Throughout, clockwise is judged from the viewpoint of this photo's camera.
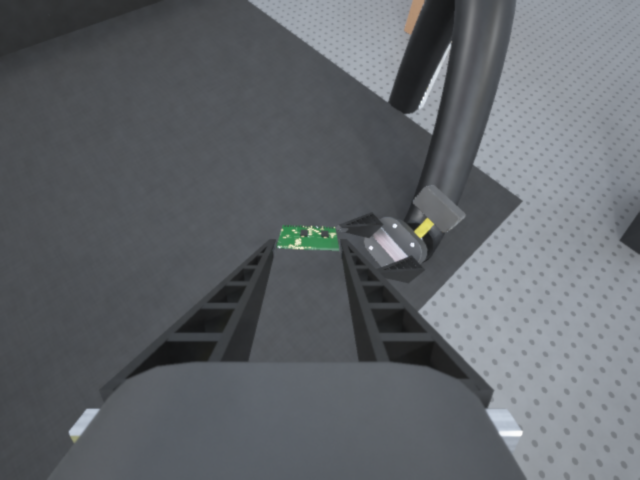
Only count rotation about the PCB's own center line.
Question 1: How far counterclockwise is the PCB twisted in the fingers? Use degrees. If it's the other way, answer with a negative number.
-3
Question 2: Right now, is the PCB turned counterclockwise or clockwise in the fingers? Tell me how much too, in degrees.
3 degrees clockwise
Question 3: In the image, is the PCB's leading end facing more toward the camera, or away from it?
away
